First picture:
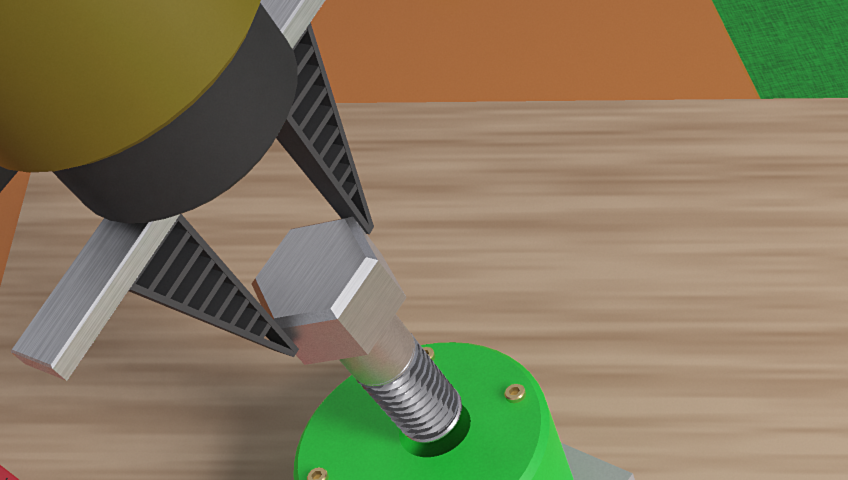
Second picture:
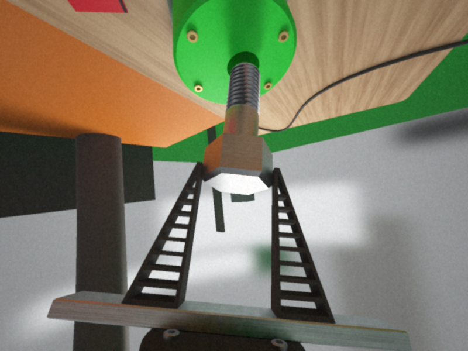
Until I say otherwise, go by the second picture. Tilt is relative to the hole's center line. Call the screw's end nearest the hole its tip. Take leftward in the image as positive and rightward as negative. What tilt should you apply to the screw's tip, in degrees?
11.2°
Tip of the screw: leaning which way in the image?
Right
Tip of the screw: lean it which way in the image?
Left
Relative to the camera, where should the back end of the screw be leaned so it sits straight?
Away from the camera
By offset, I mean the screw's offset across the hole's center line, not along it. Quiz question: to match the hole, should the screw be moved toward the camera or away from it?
Toward it
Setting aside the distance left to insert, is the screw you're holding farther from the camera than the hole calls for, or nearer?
Farther
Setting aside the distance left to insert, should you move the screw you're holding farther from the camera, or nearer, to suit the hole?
Nearer
